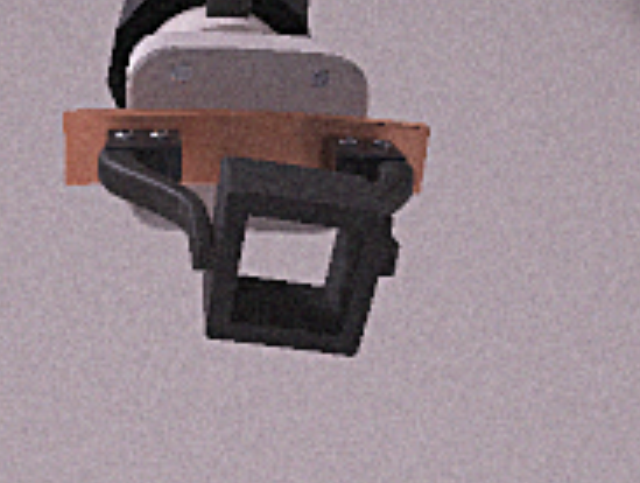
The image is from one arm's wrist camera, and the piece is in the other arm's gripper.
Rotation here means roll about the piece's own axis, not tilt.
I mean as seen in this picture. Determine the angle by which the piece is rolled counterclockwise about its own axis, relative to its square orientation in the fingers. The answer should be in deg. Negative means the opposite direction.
-5.7
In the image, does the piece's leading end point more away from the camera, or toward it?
Toward
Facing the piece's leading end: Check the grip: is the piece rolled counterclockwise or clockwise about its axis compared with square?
Clockwise
